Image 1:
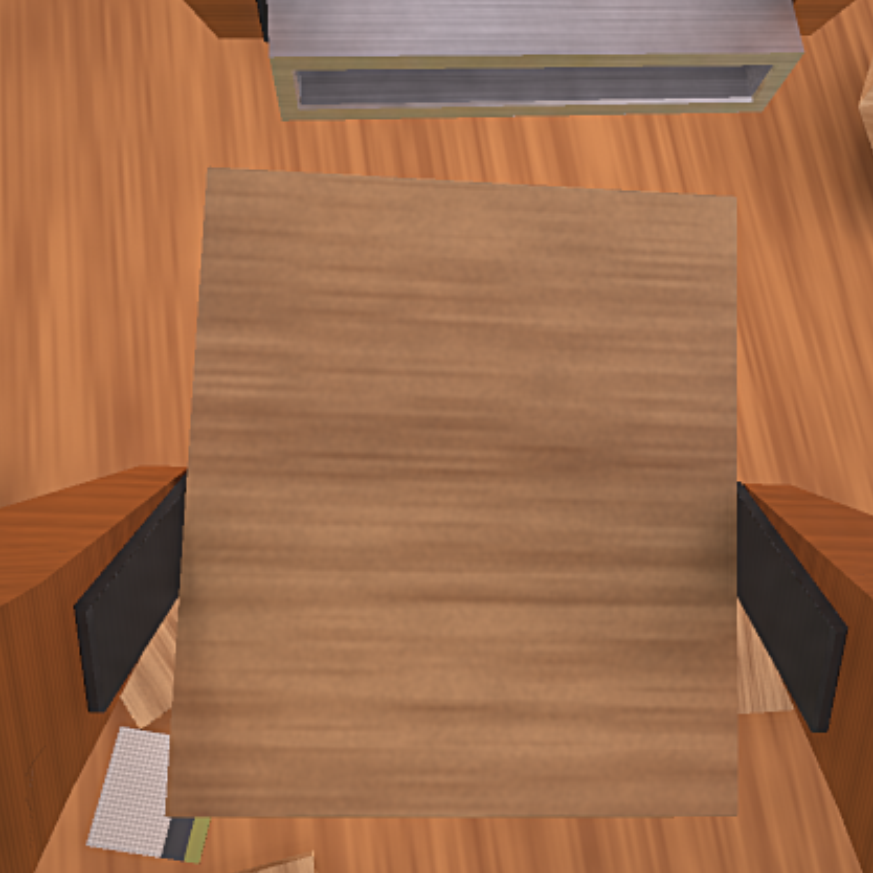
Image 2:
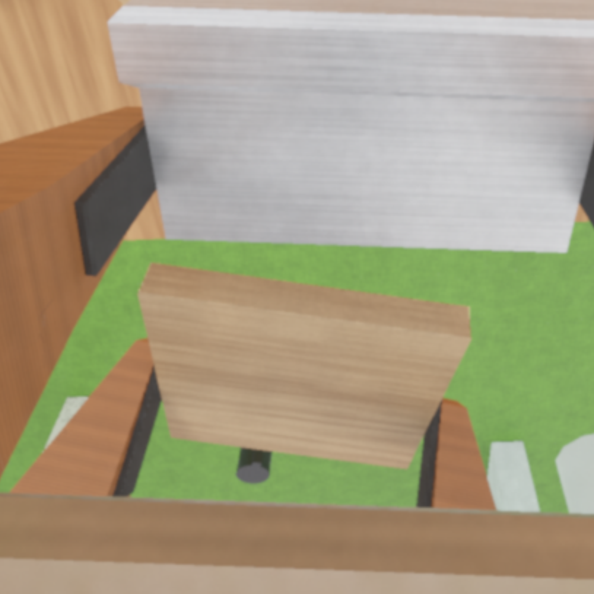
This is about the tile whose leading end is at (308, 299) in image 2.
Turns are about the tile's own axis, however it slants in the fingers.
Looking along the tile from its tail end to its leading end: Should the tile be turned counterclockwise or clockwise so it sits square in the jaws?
Counterclockwise
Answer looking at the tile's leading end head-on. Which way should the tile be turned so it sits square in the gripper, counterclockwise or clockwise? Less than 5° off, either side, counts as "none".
none
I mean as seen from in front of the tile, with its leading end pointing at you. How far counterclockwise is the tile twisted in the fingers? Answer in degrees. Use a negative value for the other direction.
4
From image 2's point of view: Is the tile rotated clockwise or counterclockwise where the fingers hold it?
Counterclockwise
